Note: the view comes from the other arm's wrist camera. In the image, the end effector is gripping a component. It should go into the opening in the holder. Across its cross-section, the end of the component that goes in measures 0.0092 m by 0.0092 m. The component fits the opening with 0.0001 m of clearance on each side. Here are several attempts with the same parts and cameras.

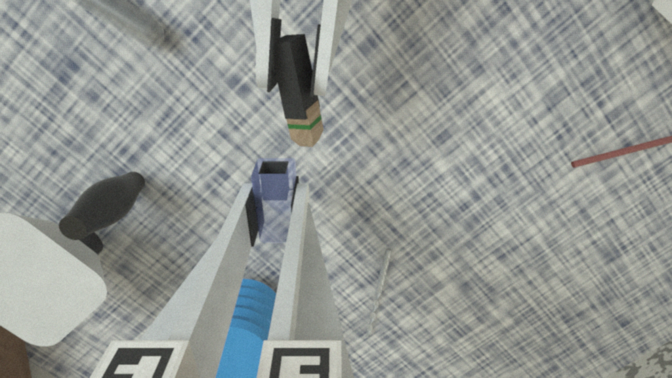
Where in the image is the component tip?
(309, 143)
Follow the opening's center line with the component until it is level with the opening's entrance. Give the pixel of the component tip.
(310, 165)

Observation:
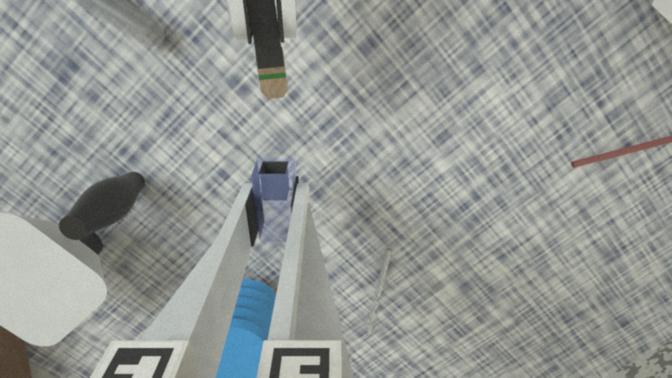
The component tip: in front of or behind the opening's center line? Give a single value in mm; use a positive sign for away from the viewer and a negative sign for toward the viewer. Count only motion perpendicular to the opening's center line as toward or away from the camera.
4
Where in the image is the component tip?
(275, 94)
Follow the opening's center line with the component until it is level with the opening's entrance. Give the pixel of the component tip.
(281, 162)

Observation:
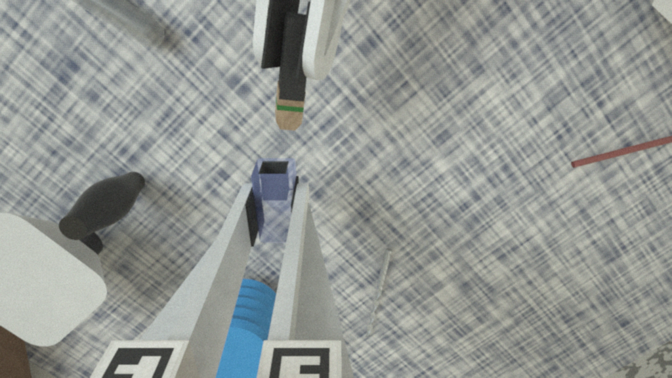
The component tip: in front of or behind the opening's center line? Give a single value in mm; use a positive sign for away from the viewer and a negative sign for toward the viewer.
0
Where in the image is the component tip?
(287, 126)
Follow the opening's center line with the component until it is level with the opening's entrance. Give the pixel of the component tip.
(289, 165)
